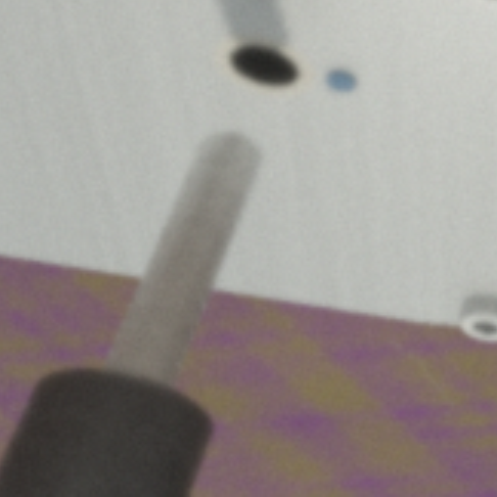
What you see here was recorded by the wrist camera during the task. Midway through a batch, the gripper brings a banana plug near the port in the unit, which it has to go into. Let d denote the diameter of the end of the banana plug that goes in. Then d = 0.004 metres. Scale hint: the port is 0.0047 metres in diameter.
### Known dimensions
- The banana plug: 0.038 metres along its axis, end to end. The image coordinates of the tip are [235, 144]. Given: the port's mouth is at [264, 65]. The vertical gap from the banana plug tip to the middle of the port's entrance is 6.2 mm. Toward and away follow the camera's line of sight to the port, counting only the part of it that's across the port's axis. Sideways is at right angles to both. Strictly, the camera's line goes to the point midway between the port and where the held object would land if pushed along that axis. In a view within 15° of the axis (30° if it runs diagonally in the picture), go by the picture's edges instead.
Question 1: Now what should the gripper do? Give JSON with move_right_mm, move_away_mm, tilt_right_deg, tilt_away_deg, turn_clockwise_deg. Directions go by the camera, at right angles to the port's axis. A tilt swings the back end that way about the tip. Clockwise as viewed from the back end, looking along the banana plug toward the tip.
{"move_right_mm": -0.2, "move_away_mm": 0.1, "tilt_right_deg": 0, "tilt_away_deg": 0, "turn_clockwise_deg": 0}
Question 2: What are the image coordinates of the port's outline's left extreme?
[229, 54]
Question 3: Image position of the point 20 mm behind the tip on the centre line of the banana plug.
[110, 445]
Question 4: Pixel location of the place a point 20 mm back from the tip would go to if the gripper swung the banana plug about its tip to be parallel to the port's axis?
[109, 446]
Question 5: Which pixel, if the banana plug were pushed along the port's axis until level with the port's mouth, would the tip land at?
[267, 66]
